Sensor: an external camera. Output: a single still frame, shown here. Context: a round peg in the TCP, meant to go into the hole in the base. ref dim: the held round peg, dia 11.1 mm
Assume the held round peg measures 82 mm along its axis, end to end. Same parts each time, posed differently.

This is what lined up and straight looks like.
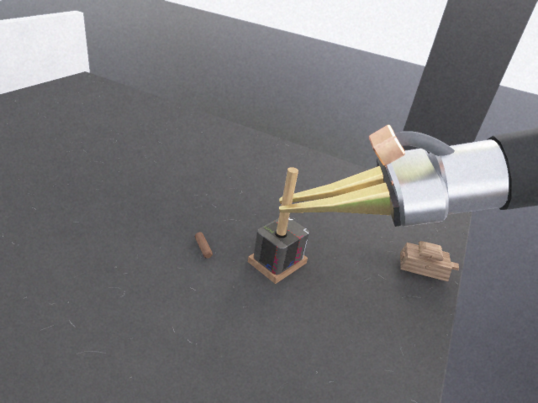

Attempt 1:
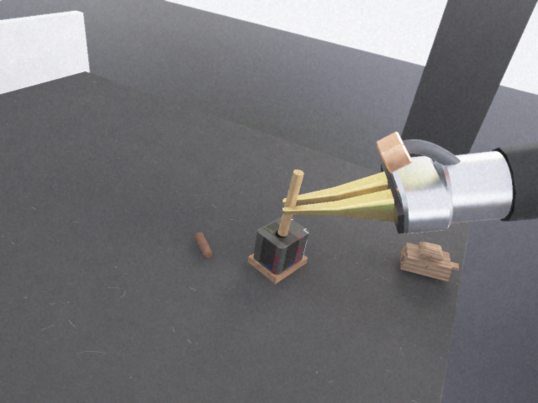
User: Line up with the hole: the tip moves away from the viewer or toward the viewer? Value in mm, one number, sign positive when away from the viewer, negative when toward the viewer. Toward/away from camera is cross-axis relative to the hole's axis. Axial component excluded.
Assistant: 0.3
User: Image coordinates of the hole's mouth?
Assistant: [280, 234]
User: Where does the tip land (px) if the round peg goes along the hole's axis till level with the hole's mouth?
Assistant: [282, 234]
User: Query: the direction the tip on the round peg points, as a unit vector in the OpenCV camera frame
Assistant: [-0.18, 0.80, 0.57]

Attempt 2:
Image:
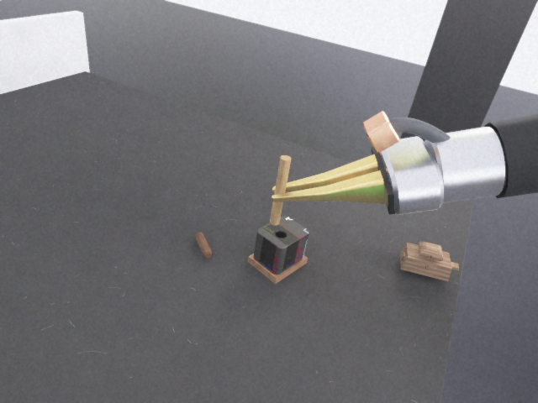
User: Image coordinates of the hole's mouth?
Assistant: [280, 234]
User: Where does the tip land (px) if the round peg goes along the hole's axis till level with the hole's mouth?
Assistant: [272, 233]
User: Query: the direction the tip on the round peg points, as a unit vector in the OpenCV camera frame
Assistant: [-0.13, 0.82, 0.56]

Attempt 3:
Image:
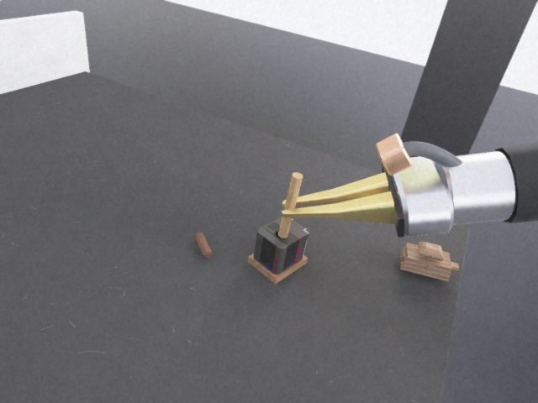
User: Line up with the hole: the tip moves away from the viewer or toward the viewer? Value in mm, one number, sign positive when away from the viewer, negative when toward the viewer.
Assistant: 2.8
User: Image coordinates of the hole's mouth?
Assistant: [280, 234]
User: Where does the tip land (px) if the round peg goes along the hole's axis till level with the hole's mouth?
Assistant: [282, 236]
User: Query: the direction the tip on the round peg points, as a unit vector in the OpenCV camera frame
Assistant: [-0.16, 0.78, 0.61]

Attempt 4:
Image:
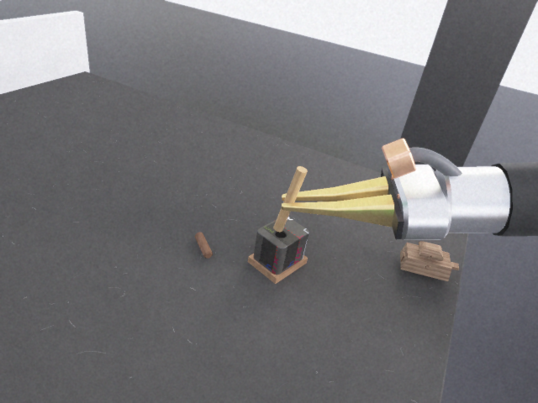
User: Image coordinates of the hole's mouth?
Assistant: [280, 234]
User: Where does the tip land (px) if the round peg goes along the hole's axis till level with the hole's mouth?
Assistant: [277, 233]
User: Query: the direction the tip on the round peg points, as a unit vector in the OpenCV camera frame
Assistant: [-0.28, 0.77, 0.58]

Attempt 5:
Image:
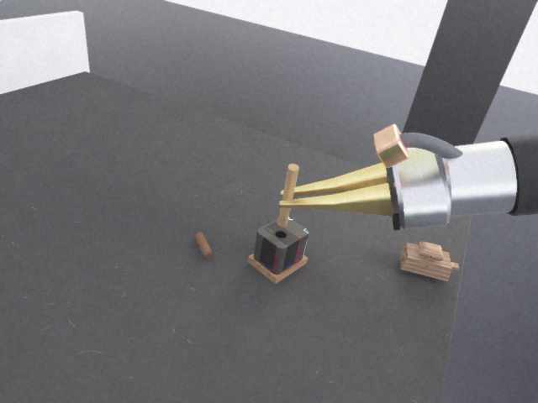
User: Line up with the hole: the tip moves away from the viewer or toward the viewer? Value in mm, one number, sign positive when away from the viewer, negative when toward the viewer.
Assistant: -6.3
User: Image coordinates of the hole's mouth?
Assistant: [280, 234]
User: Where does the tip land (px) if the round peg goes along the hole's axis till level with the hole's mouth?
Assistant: [281, 230]
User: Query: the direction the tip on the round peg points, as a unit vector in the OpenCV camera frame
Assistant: [-0.11, 0.73, 0.68]

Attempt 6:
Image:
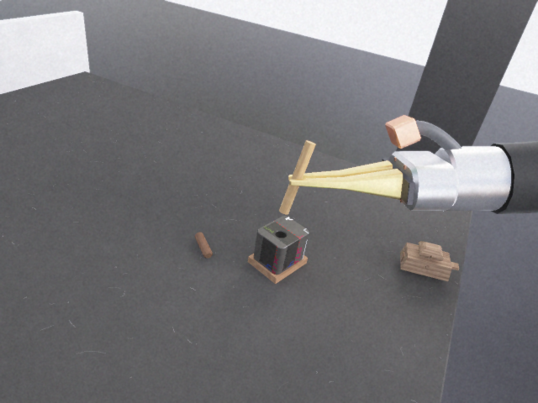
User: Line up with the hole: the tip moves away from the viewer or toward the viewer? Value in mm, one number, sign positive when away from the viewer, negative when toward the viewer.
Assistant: -1.5
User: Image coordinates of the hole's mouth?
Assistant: [280, 234]
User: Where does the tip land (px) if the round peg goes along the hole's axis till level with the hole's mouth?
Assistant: [279, 233]
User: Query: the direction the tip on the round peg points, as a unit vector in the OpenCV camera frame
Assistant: [-0.33, 0.89, 0.32]

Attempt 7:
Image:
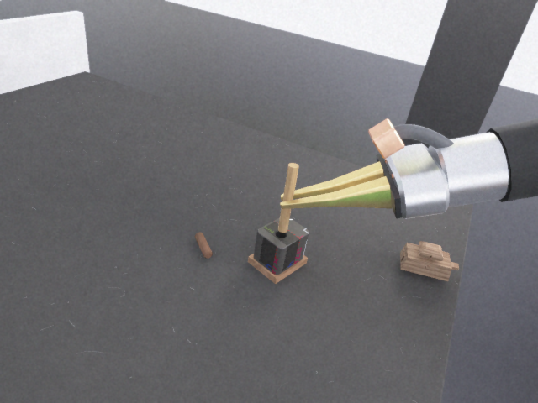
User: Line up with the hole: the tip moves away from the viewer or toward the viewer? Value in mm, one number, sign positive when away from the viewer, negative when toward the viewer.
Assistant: -2.1
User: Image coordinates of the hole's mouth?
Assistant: [280, 234]
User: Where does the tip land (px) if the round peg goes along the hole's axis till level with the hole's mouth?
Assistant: [282, 233]
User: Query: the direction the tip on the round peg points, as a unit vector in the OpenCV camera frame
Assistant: [-0.12, 0.84, 0.52]
